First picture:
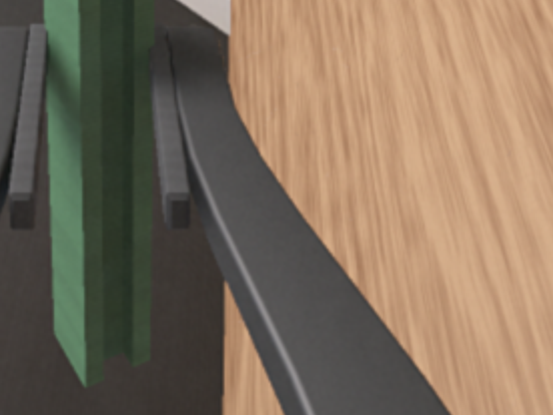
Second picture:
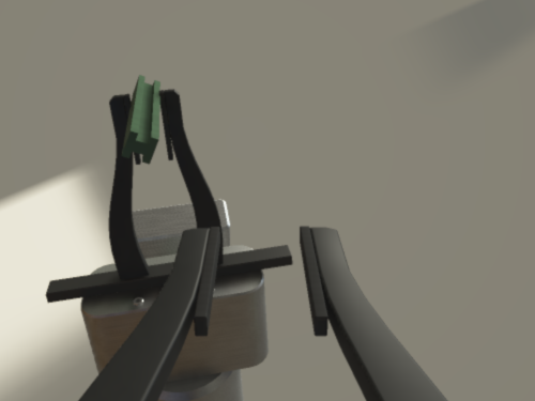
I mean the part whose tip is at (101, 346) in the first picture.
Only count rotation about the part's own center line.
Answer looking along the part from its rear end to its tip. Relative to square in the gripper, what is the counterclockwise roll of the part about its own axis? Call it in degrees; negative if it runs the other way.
27

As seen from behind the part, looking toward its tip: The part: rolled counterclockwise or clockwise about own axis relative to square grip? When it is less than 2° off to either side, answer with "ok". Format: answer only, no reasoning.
counterclockwise

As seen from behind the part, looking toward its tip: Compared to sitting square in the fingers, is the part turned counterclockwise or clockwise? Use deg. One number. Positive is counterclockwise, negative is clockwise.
27

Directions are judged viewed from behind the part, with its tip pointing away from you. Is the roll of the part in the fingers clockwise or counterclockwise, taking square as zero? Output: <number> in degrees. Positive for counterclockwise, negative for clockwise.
27
